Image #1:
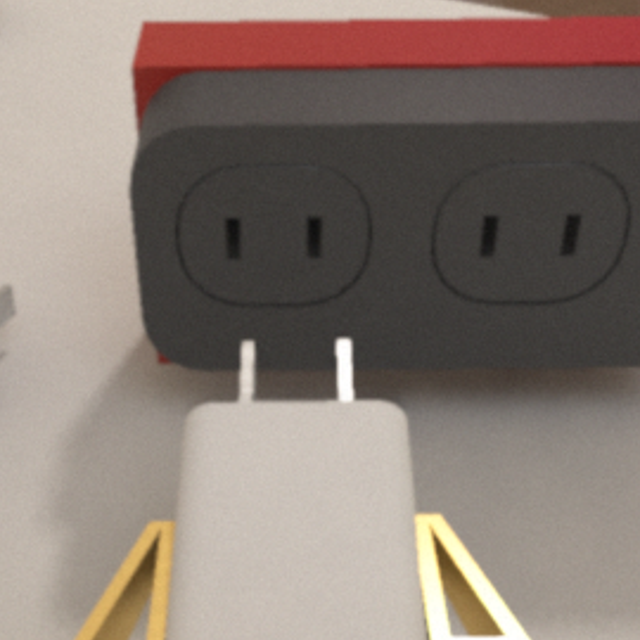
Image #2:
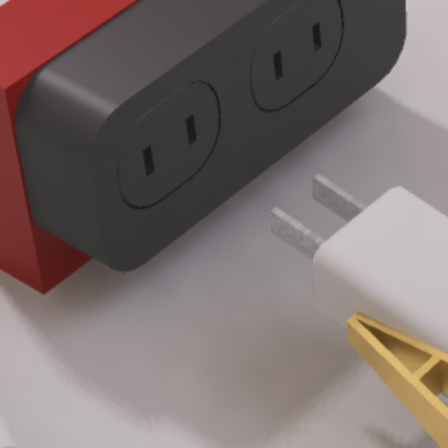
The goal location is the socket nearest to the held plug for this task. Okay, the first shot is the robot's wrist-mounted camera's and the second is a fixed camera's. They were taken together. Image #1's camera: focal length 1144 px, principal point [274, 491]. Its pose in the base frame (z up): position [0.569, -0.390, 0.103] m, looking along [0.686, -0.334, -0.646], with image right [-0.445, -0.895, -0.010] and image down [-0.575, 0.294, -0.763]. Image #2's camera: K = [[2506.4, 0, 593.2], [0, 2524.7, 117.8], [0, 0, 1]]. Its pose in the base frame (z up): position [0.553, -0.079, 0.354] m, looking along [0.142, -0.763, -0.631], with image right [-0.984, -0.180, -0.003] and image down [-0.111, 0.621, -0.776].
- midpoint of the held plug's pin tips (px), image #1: [296, 357]
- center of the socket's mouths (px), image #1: [273, 238]
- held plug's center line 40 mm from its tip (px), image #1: [296, 594]
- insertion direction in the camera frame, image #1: [0.00, -0.65, 0.76]
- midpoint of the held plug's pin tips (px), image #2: [292, 201]
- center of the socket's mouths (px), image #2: [170, 145]
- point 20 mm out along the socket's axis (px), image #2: [240, 182]
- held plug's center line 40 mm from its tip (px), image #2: [441, 302]
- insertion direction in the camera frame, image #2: [-0.80, -0.37, 0.47]
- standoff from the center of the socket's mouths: 3.17 cm
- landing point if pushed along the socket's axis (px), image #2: [180, 142]
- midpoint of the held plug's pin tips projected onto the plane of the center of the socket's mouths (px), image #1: [292, 244]

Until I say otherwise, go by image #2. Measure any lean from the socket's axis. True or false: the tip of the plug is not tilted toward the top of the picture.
False

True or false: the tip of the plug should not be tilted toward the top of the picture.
True

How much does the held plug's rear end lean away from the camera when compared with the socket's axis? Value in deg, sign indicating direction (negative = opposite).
+5.6

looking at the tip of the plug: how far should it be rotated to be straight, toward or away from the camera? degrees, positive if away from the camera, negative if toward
+5.6°

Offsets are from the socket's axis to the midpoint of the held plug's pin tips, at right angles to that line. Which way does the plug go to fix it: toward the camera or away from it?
Toward the camera, 2.7 mm.

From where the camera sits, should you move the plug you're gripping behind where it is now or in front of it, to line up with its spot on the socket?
In front

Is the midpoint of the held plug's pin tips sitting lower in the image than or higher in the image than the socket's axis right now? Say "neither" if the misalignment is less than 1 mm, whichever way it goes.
higher

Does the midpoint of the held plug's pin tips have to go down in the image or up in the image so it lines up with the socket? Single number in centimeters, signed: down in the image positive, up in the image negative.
+0.16
